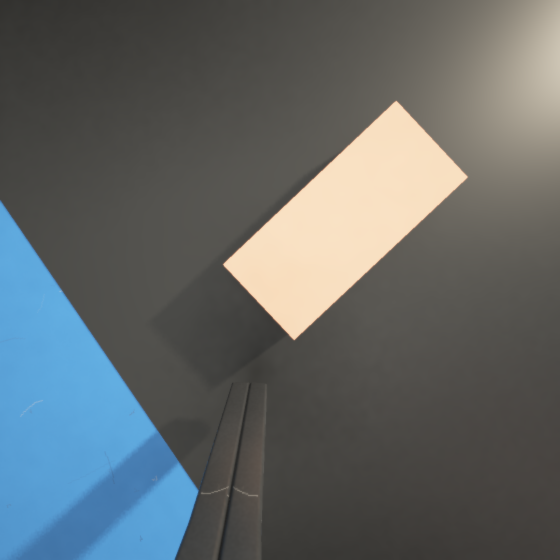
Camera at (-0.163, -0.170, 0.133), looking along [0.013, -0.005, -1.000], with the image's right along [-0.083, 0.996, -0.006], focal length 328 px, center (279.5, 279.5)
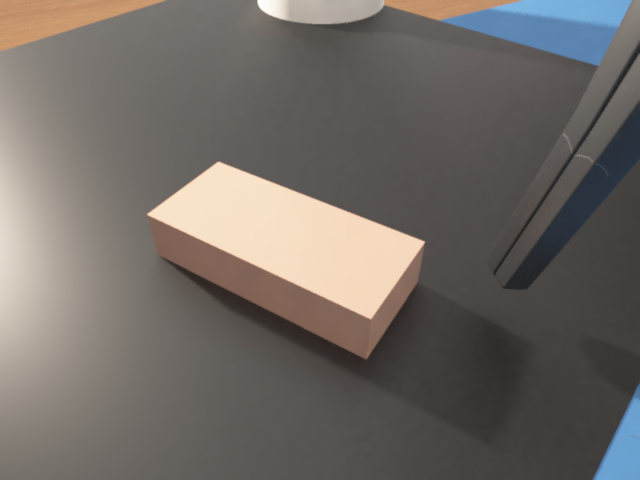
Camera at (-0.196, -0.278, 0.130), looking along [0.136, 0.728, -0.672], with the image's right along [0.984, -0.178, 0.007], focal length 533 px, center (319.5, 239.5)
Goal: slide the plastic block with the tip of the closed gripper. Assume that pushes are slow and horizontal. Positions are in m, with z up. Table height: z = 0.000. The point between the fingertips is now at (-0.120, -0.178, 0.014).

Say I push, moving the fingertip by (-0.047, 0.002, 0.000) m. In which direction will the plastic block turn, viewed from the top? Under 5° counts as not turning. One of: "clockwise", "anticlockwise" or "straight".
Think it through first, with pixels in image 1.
The push goes from (249, 390) to (266, 263).
In image 1, it goes mostly up.
The center of mass is at (340, 225).
The push's line passes left of the center of mass.
Pushing up, left of the center of mass, turns it clockwise.
Answer: clockwise
